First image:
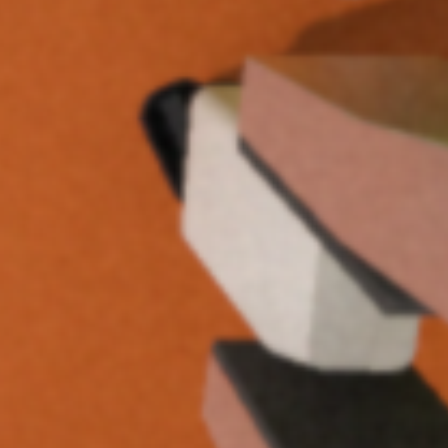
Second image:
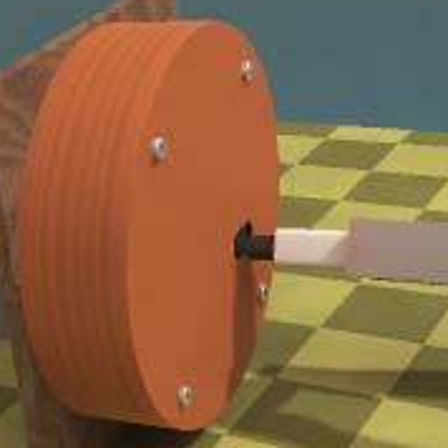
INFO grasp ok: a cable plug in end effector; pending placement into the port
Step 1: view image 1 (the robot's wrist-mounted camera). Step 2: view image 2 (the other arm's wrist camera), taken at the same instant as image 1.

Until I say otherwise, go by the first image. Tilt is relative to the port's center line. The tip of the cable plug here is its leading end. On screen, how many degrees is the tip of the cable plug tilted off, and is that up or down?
5°, down
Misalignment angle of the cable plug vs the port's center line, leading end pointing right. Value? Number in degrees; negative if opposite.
2
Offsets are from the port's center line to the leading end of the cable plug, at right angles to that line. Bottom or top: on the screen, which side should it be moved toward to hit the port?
bottom
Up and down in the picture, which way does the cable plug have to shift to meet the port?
Down
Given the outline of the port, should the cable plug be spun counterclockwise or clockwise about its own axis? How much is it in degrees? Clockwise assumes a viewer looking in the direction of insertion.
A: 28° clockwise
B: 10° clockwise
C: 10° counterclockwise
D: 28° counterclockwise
D
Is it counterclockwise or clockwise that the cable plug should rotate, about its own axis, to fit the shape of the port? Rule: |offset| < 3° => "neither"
counterclockwise
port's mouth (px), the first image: [191, 143]
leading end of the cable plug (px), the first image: [216, 142]
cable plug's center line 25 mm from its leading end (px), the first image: [304, 229]
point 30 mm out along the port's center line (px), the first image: [303, 281]
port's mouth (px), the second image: [243, 239]
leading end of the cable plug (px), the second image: [250, 247]
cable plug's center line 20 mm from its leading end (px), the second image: [327, 250]
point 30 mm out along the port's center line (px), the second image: [356, 248]
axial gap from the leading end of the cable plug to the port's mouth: 2 mm
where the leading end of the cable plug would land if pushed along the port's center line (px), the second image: [243, 246]
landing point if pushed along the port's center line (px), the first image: [209, 135]
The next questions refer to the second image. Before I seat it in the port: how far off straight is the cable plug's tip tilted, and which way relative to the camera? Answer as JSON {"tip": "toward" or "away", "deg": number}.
{"tip": "toward", "deg": 5}
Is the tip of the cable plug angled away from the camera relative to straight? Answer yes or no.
no
